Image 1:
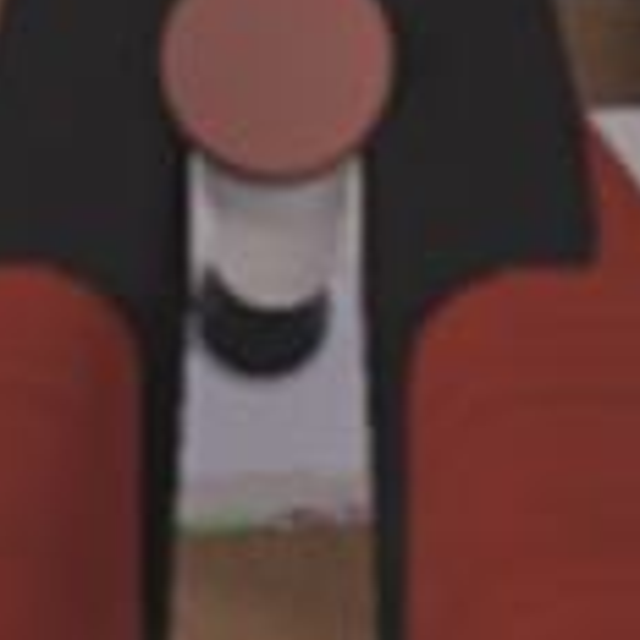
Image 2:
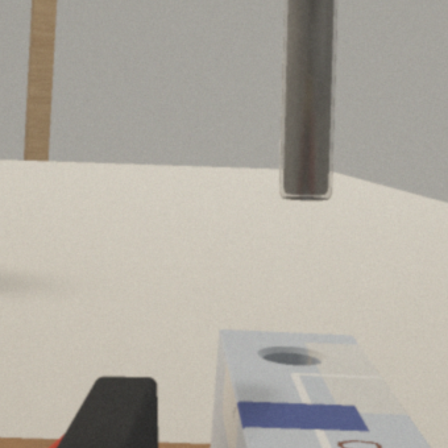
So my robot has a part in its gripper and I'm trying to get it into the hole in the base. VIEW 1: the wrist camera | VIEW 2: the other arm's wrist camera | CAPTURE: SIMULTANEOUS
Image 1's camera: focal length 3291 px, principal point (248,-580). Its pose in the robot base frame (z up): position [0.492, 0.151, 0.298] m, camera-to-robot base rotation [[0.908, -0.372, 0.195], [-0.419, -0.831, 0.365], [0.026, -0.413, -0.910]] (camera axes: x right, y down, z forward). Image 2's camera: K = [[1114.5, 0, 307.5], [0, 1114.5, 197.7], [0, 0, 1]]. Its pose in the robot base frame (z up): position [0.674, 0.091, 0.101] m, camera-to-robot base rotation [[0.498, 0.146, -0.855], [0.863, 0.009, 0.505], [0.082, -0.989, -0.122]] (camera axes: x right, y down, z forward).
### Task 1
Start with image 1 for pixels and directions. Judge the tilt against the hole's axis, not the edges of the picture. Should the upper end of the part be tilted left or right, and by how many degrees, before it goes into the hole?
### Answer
Right, 2 degrees
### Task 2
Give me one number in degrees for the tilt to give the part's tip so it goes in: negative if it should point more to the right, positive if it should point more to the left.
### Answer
+2°
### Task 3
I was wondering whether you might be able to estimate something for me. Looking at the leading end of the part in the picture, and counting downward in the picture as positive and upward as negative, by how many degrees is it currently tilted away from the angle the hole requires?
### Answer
-3°
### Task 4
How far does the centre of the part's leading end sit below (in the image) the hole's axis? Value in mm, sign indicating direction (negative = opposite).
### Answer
0.0
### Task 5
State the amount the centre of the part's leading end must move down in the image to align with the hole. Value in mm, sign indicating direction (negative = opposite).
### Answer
0.0
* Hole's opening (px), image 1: (263,307)
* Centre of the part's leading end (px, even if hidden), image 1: (276,239)
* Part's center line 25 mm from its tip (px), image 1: (276,184)
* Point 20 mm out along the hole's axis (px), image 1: (272,259)
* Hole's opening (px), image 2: (292,355)
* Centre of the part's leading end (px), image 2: (305,198)
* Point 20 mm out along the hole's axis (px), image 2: (302,239)
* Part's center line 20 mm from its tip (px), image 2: (308,78)
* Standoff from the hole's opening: 27.0 mm
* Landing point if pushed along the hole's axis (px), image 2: (292,355)
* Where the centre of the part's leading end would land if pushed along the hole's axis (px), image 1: (263,307)
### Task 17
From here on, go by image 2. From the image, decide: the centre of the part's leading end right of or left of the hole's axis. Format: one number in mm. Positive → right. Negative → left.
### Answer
0.0
